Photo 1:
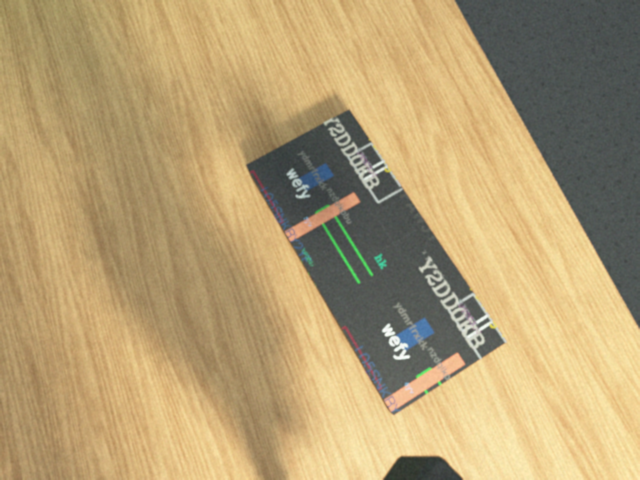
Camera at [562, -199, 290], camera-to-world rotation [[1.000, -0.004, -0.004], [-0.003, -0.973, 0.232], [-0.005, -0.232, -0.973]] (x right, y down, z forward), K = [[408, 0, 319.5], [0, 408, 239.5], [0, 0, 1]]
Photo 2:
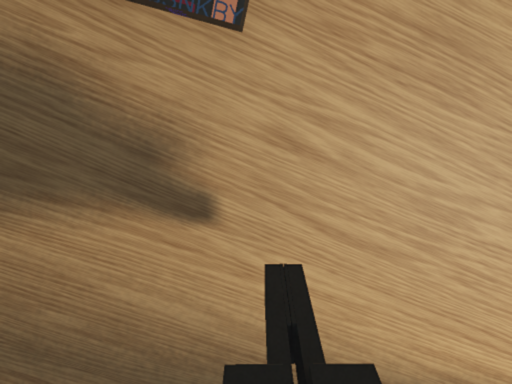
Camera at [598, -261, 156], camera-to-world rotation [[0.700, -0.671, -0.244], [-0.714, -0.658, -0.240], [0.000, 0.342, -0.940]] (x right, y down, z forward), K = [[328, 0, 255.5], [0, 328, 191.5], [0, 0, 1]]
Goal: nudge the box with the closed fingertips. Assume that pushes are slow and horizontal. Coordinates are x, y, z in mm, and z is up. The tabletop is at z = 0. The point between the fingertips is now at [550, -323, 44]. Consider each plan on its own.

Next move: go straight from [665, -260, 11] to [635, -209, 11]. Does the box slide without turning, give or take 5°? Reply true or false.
true

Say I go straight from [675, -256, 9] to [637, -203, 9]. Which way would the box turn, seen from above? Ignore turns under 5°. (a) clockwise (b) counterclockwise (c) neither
c

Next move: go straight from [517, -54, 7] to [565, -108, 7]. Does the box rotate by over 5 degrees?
No
